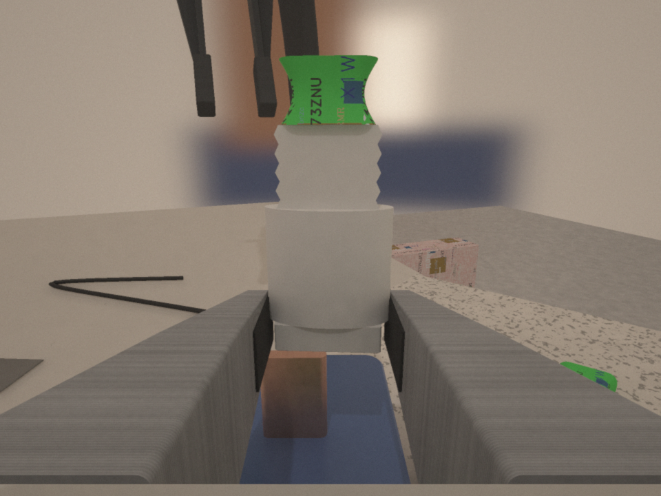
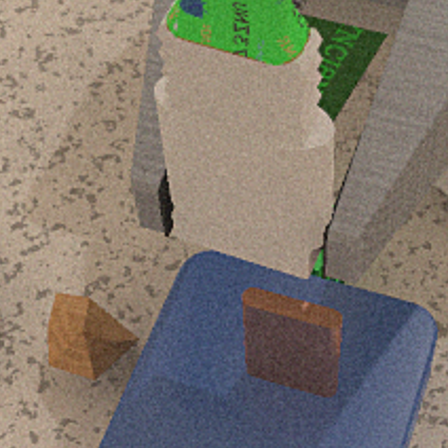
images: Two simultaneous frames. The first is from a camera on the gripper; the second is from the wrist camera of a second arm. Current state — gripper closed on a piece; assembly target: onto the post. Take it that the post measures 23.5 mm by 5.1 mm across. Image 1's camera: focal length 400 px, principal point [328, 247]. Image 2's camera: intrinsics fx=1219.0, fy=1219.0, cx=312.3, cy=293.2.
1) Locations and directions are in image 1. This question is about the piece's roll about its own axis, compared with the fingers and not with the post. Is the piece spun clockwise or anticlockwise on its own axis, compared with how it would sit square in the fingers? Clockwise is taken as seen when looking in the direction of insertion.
clockwise
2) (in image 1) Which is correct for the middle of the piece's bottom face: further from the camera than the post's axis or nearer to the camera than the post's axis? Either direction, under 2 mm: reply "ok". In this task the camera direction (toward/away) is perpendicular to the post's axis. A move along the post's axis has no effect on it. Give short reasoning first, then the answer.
Image 1: bottom at [328, 341], post at [292, 354]
Image 2: bottom at [251, 235], post at [291, 307]
Let g be the gap along the axis, d the offset away from image 1's camera, and s the offset to the right in image 1
s ≈ 11.9 mm
In image 1 it looks 3.1 mm out along the axis: 0.86 g + 0.51 d - 0.02 s = 3.1
In image 2 it looks 16.0 mm out along the axis: 0.53 g - 0.82 d + 0.21 s = 16.0
Solving: g = 9.9 mm, d = -10.1 mm
=> nearer
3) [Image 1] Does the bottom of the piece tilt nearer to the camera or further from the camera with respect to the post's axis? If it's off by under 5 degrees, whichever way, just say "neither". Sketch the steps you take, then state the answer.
If it were straight, the piece would be seen about 61° from end-on
It's seen about 62° from end-on
Its back end leans 62 - 61 = 1° further from the camera, so its bottom points nearer to the camera
=> neither
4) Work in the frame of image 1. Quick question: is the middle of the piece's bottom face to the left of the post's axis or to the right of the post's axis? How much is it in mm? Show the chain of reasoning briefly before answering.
Bottom at [328, 341], post at [292, 354]
Gap along the axis ≈ 9.9 mm
Pushed straight on, it lands at [328, 369]
Its miss has a component of 35.8 px to the right
Scale that way ≈ 3.0 px/mm
Offset = 35.8 / 3.0 = 11.9 mm
=> right, 11.9 mm
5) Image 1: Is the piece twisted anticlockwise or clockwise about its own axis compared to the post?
clockwise
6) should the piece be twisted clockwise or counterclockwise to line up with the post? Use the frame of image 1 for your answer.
counterclockwise
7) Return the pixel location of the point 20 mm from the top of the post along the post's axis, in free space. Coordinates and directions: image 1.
[290, 300]
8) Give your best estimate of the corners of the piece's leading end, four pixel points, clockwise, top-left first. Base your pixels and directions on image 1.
[282, 330], [377, 332], [380, 353], [274, 351]
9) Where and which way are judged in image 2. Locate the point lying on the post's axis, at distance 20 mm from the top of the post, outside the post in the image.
[292, 256]
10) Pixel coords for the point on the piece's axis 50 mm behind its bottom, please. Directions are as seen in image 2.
[241, 84]
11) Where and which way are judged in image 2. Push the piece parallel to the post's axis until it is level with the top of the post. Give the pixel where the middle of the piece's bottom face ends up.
[252, 260]
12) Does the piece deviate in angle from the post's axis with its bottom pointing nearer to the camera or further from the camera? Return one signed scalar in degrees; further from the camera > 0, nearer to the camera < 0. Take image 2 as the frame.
1
